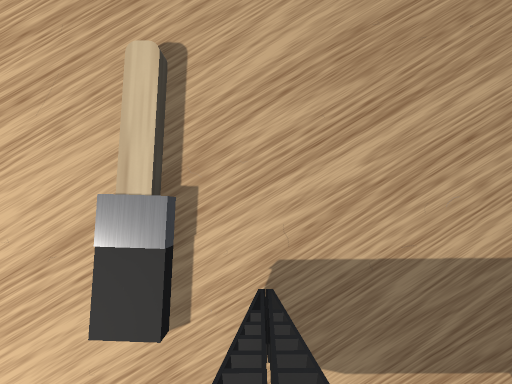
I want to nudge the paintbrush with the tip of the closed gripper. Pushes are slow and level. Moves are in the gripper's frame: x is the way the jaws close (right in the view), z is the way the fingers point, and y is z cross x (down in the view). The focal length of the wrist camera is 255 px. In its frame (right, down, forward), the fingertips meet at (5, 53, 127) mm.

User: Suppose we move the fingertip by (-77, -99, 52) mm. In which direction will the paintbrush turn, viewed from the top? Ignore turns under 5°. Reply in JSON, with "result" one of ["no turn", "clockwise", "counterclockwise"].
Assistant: {"result": "counterclockwise"}

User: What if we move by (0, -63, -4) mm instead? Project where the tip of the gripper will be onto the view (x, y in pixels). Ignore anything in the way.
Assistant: (266, 184)

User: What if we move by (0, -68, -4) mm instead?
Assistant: (266, 171)

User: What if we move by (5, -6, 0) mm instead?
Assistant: (276, 287)
